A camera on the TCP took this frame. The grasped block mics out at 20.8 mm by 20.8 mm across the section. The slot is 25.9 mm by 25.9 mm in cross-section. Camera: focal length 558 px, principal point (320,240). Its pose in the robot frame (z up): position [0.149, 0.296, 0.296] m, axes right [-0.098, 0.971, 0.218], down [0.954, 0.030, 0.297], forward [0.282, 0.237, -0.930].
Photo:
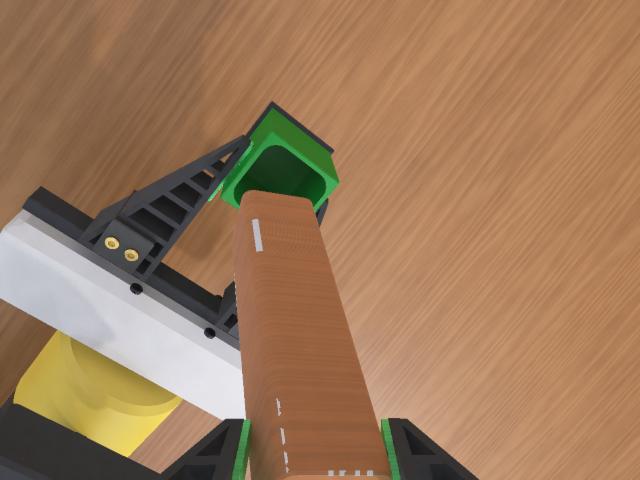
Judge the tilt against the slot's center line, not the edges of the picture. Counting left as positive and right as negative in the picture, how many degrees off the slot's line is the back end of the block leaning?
-6°
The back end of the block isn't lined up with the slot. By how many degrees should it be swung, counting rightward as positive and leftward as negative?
-6°
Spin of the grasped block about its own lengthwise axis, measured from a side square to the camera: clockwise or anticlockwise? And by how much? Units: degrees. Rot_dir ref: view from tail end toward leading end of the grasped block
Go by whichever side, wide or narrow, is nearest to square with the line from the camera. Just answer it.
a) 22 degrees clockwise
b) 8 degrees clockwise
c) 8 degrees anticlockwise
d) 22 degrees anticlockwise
a
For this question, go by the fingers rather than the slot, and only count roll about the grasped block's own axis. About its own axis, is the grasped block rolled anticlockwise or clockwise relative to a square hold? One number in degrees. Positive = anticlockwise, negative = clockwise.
-16
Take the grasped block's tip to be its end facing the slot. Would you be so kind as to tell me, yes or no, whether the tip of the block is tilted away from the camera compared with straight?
No
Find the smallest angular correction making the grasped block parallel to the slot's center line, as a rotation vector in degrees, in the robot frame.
[7, -12, -3]
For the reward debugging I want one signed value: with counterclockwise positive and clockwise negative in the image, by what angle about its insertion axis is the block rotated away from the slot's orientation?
24°
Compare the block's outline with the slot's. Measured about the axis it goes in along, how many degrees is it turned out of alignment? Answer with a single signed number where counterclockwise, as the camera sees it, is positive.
+24 degrees
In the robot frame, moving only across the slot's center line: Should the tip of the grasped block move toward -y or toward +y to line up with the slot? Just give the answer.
+y
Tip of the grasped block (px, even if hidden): (271,222)
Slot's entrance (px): (280,190)
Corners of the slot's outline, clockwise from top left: (272,138), (332,184), (286,238), (226,196)
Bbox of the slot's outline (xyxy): [226, 138, 332, 238]
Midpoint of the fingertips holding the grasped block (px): (316,428)
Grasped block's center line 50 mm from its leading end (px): (295,351)
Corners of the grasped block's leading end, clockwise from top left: (245,189), (312,199), (295,253), (231,245)
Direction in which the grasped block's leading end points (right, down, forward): [-0.17, -0.60, 0.78]
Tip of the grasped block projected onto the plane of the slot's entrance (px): (272,189)
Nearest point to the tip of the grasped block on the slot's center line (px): (280,224)
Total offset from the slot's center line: 3 mm
